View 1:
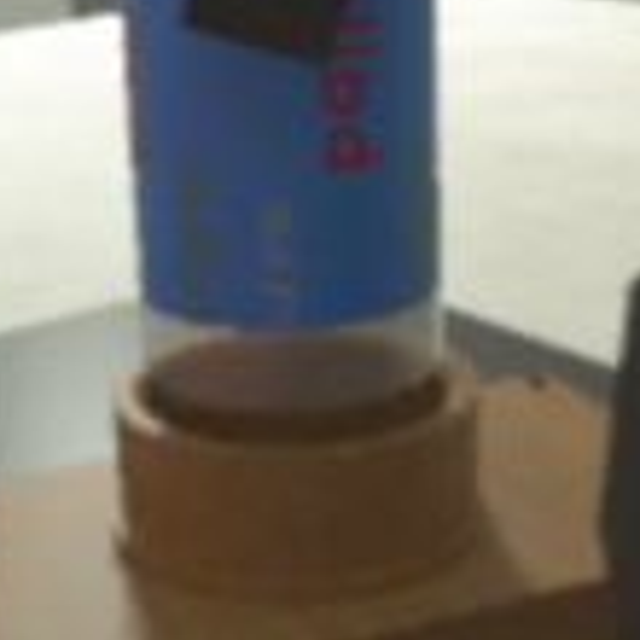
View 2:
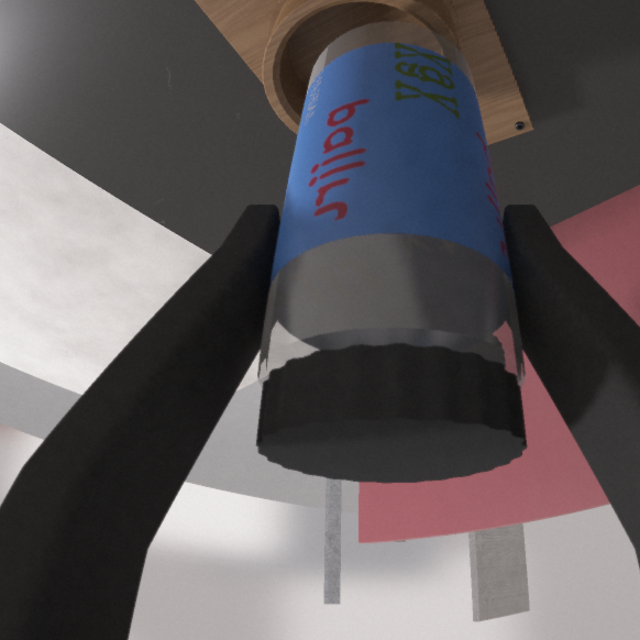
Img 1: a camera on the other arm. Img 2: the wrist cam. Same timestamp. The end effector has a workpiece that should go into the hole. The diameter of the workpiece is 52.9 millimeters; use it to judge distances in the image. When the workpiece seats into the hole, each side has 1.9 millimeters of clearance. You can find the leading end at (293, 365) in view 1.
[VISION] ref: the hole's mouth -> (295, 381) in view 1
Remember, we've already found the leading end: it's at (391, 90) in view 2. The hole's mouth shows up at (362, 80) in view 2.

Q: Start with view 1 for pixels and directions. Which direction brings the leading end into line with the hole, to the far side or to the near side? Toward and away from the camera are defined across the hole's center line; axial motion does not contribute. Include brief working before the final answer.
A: View 1: leading end at (293, 365), hole at (295, 381)
View 2: leading end at (391, 90), hole at (362, 80)
Let g be the gap along the axis, d the offset away from view 1's camera, and s the offset to the right in view 1
s ≈ -0.4 mm
In view 1 it looks 2.9 mm out along the axis: 0.93 g + 0.36 d = 2.9
In view 2 it looks 9.4 mm across the axis (right is positive): -0.99 d - 0.13 s = 9.4
Solving: g = 6.8 mm, d = -9.4 mm
Final answer: Far side
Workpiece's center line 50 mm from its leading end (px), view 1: (281, 84)
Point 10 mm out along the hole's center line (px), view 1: (294, 330)
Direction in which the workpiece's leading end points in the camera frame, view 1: [0.04, 0.92, 0.39]
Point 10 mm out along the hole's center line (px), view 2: (361, 97)
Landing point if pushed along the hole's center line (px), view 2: (391, 79)
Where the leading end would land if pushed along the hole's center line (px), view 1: (294, 400)
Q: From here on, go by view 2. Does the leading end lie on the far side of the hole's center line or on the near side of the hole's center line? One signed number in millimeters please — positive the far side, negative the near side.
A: -0.4
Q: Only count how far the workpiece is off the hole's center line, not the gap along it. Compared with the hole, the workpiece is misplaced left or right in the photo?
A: Right
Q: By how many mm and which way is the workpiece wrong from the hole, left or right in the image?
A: 9.5 mm right
